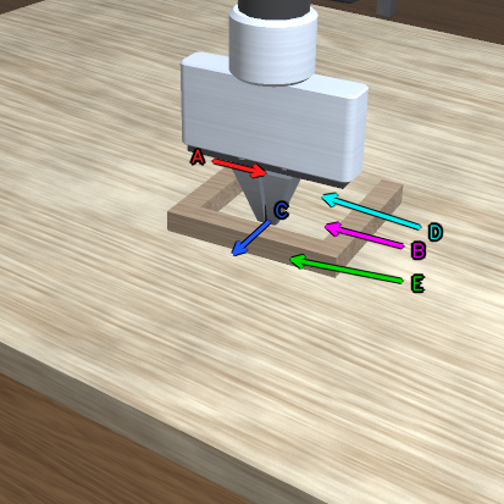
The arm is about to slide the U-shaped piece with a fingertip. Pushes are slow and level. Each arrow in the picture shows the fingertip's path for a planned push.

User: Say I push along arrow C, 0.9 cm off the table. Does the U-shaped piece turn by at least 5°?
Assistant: No
